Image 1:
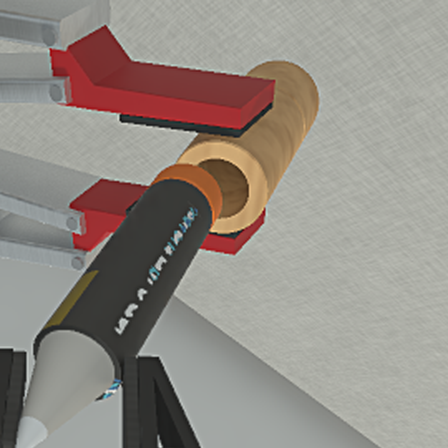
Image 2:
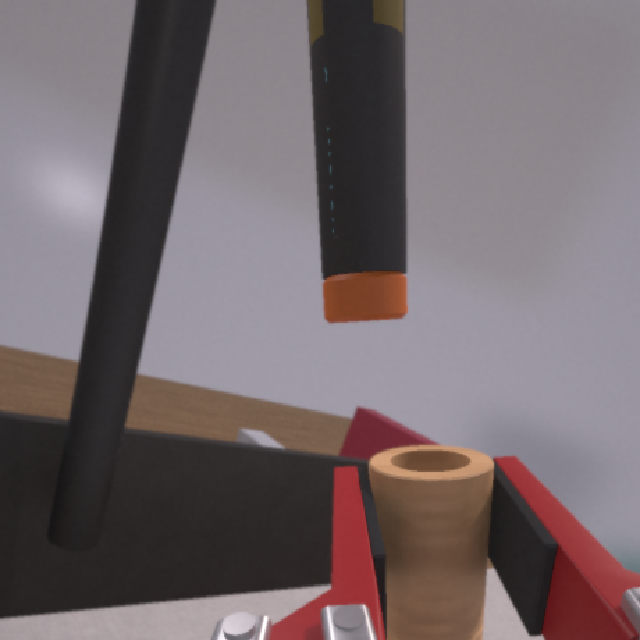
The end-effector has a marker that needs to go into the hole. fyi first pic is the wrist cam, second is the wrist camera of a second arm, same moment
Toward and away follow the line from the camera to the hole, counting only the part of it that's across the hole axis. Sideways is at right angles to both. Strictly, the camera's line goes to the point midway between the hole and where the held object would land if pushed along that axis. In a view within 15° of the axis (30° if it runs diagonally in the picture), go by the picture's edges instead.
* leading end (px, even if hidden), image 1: [187, 196]
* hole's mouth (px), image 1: [217, 189]
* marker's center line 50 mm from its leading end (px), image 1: [104, 321]
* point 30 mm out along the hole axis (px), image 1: [178, 246]
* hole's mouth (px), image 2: [429, 460]
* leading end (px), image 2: [365, 320]
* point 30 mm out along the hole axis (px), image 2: [432, 316]
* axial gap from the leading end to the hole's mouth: 29.8 mm
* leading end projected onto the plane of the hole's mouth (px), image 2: [368, 460]
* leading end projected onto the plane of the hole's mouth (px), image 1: [227, 142]
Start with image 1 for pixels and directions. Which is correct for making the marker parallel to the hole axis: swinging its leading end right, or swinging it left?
right
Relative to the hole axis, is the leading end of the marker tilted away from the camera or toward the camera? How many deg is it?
away, 1.3°
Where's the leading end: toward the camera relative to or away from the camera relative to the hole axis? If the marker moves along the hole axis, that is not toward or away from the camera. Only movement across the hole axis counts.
toward
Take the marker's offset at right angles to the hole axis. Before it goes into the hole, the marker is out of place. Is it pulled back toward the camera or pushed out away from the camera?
Pulled back
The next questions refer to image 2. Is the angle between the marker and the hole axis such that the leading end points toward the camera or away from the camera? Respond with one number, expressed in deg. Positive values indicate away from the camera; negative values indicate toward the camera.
-1.9
